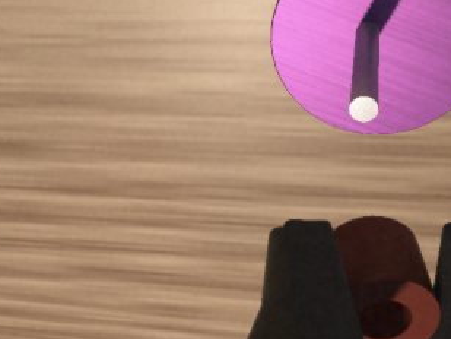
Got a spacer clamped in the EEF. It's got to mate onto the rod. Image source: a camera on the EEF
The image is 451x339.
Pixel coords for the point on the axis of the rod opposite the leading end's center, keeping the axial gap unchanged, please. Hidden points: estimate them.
(354, 295)

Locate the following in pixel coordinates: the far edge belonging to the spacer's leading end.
(366, 290)

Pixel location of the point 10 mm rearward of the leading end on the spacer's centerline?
(378, 296)

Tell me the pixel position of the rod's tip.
(363, 109)

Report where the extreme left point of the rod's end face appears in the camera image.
(349, 109)

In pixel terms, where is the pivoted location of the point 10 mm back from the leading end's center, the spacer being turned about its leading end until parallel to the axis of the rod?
(366, 296)

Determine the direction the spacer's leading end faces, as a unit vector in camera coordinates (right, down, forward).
[0.02, -0.57, 0.82]

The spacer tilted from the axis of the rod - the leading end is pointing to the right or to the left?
left

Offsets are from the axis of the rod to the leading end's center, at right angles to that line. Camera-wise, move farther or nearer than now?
Farther

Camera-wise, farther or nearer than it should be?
Nearer

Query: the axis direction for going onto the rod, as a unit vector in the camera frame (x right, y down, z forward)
[0.19, -0.57, 0.80]

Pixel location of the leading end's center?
(368, 254)

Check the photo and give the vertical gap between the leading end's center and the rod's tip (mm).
66
